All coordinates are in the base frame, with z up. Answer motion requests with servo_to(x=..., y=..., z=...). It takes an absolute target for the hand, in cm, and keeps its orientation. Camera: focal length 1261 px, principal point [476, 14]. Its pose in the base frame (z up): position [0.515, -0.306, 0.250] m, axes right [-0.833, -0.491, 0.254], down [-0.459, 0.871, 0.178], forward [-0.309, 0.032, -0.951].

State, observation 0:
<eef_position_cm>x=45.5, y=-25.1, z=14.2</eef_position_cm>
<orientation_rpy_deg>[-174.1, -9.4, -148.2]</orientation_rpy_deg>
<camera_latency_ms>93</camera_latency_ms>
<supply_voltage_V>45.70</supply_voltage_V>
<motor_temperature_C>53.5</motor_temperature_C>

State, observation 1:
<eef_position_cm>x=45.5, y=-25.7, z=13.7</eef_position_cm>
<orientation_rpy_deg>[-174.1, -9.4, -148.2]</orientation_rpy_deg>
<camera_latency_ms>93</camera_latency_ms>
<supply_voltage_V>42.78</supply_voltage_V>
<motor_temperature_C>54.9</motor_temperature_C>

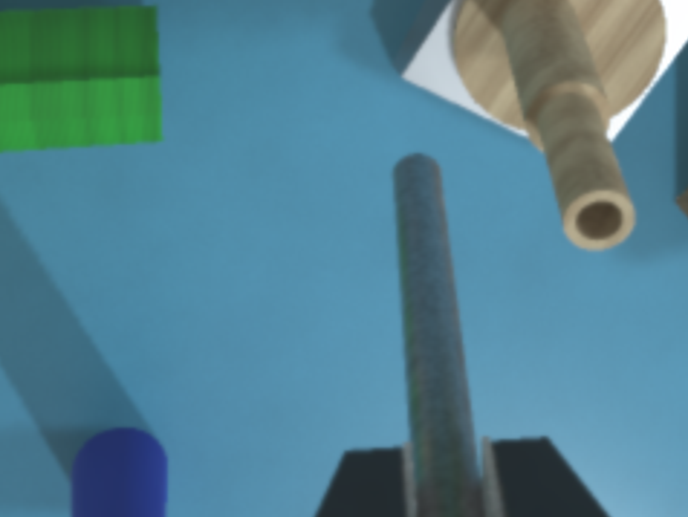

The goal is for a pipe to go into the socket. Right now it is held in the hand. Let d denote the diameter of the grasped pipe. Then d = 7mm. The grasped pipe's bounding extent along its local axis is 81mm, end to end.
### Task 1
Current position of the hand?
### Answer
x=45.5, y=-25.7, z=13.7
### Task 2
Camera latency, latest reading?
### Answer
93 ms
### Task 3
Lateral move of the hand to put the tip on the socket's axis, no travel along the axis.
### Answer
servo_to(x=42.7, y=-26.3, z=13.9)
